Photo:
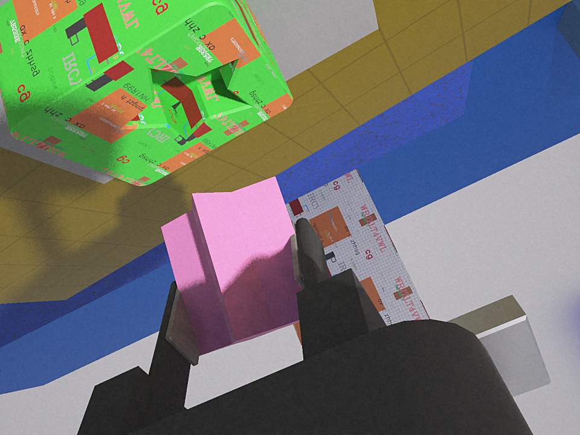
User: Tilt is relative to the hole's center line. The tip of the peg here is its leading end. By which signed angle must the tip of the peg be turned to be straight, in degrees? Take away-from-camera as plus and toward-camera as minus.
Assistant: +2.9°
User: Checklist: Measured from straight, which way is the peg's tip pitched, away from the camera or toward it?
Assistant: The tip is pitched 2.9° toward the camera.
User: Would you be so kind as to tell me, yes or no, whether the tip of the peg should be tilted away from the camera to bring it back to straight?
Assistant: Yes
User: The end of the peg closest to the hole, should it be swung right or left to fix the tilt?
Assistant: It should be swung left.
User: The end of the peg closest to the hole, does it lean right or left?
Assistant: It leans right.
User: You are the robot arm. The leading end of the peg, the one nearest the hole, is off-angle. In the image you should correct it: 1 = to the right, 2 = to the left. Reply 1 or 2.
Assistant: 2
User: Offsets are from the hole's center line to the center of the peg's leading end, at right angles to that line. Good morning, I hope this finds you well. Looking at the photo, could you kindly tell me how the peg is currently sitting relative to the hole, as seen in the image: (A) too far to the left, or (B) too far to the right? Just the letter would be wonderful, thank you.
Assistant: A
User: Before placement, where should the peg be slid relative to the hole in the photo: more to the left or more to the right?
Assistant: It should be slid more to the right.
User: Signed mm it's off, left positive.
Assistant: 1.9 mm
